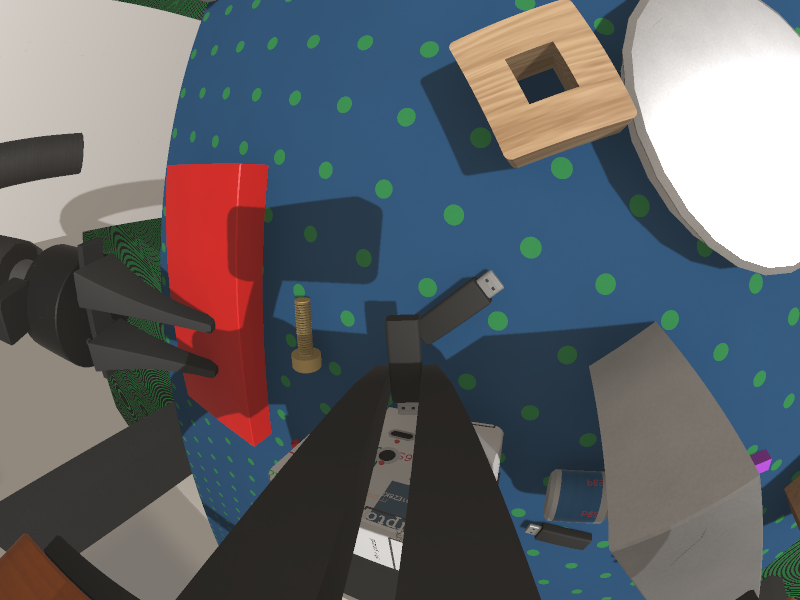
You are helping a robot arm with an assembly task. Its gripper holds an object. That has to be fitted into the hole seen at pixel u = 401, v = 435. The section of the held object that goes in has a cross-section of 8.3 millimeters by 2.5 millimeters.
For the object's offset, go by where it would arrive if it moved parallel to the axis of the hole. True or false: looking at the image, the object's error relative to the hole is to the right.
True
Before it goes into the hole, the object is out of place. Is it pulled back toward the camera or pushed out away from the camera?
Pushed out
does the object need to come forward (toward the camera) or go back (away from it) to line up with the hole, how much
forward, 2.9 mm
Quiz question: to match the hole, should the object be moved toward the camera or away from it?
Toward it
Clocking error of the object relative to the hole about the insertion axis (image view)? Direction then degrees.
CCW 18.8 deg
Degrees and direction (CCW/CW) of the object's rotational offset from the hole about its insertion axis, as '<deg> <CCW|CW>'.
18.8 CCW
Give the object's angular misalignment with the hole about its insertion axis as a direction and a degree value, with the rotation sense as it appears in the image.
anticlockwise 18.8 deg
